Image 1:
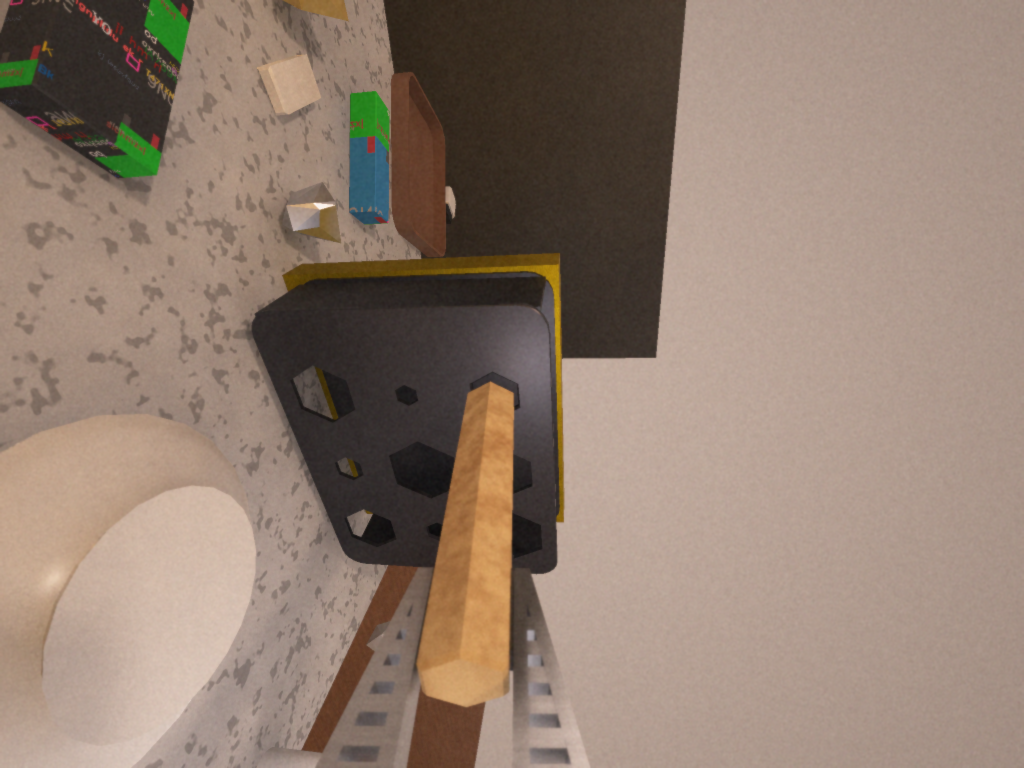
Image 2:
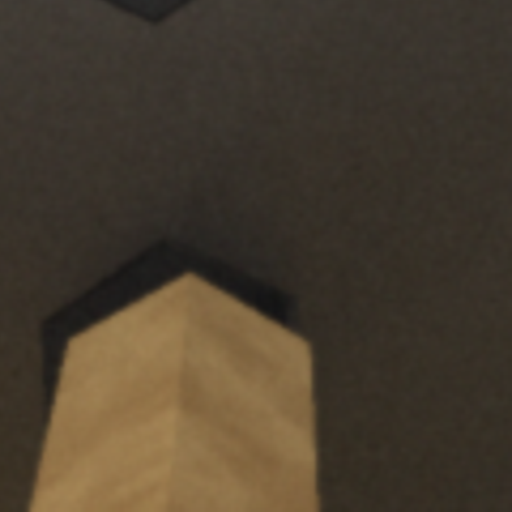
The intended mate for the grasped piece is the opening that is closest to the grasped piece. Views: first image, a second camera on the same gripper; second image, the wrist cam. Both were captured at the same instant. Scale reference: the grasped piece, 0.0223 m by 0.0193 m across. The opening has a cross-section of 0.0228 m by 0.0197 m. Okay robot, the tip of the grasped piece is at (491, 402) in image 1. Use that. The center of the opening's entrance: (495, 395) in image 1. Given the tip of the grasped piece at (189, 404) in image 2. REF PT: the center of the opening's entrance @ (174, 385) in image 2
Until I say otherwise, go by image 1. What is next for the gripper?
Swing the grasped piece's tail end 6° to the left and 3° further from the camera, pivoting on its tip. Roll it 4° anticlockwise, as seen from its tail end. Move the grasped piece 0.8 mm to the right and 0.7 mm nearer to the camera. Then slide it straight in.
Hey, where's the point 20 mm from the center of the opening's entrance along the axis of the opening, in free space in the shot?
(487, 423)
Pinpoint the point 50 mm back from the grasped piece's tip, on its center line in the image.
(483, 483)
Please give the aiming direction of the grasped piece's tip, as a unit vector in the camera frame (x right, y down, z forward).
[0.01, -0.50, 0.86]
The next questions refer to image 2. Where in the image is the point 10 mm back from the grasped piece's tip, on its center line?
(183, 467)
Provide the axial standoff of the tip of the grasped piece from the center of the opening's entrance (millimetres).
4.7 mm
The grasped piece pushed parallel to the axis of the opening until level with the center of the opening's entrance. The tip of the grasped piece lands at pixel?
(185, 379)
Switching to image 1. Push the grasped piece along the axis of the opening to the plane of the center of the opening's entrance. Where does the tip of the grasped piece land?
(493, 396)
